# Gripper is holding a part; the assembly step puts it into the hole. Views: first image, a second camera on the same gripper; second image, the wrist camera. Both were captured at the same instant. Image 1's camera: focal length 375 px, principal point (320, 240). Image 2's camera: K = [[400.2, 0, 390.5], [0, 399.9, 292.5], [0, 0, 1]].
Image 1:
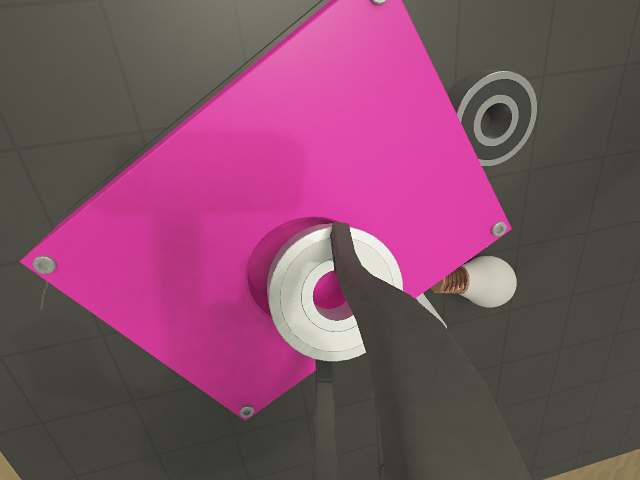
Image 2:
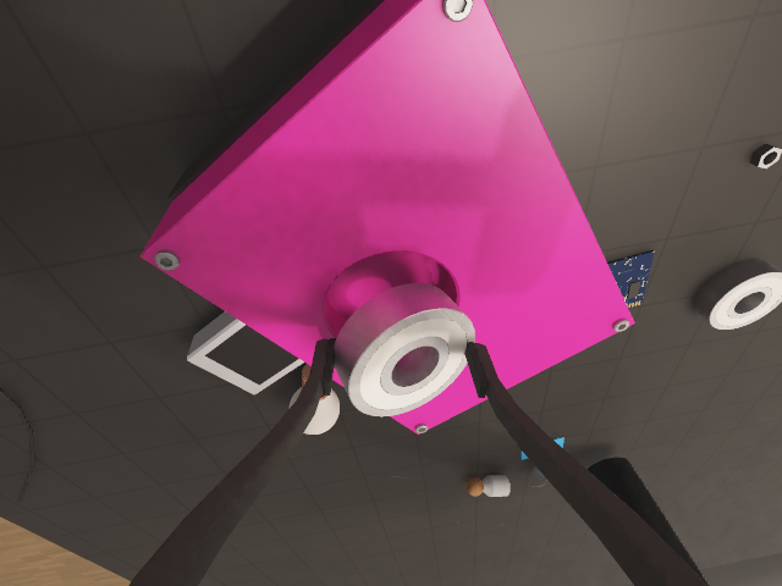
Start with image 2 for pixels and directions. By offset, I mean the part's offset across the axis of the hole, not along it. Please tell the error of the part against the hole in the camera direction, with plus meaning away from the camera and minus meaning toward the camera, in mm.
+6 mm
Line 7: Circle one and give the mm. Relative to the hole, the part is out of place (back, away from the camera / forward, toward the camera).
Back, away from the camera, 6 mm
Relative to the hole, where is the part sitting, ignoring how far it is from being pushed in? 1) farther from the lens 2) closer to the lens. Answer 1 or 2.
1
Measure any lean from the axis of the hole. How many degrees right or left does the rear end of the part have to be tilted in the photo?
18.4° left.
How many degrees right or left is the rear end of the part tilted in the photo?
18.4° right.
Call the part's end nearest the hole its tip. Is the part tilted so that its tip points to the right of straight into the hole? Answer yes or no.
no
